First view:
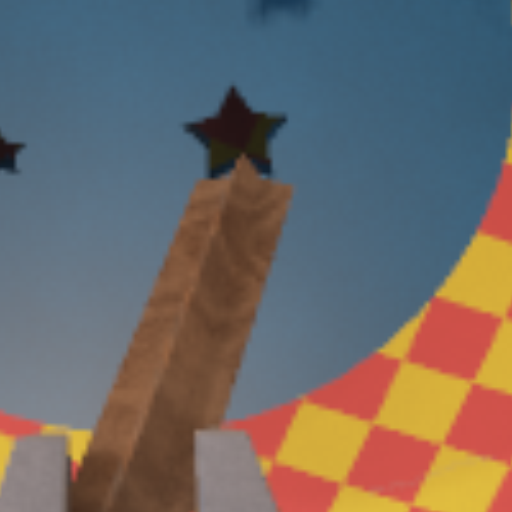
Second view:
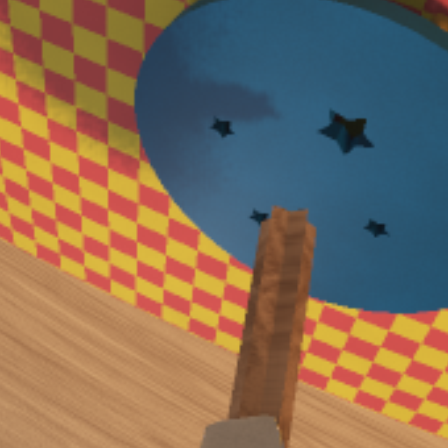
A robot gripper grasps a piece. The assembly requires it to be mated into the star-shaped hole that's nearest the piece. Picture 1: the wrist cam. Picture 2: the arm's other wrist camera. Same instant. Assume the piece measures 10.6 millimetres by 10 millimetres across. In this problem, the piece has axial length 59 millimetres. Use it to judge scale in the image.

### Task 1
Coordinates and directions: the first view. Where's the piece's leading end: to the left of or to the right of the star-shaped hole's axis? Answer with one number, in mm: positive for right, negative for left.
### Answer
1.4
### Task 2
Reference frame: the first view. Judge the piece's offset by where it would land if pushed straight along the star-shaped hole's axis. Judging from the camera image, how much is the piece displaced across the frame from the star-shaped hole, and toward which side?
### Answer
1.4 mm toward the right
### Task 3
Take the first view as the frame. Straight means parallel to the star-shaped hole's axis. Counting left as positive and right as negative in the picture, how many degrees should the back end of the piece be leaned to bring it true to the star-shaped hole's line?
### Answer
-9°
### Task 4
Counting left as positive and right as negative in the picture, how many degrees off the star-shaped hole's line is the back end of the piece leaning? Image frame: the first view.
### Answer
9°
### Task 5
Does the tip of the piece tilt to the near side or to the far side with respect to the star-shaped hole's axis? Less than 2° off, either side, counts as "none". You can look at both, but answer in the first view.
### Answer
near side
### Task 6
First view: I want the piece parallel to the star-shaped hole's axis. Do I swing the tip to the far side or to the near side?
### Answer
far side
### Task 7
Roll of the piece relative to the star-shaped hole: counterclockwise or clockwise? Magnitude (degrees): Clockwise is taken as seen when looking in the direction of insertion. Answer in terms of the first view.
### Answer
clockwise, 4°
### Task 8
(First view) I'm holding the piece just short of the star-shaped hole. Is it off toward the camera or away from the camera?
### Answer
It's off toward the camera.
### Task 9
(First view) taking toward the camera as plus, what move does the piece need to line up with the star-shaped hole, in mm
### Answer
-1.8 mm
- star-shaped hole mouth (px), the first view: [236, 138]
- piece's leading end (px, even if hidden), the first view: [246, 194]
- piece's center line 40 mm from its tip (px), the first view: [163, 430]
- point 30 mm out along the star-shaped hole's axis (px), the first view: [232, 220]
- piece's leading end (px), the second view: [289, 217]
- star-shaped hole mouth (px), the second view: [346, 132]
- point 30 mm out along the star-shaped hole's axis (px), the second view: [293, 237]
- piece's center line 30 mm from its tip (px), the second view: [268, 362]
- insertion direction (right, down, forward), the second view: [0.41, -0.55, 0.73]
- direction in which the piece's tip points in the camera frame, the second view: [0.15, -0.67, 0.73]
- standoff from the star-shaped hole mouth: 26.6 mm
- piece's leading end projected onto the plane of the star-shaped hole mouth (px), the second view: [337, 126]
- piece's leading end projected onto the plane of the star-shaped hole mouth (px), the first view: [249, 124]
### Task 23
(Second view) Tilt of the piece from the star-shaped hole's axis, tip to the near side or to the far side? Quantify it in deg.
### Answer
near side, 2°
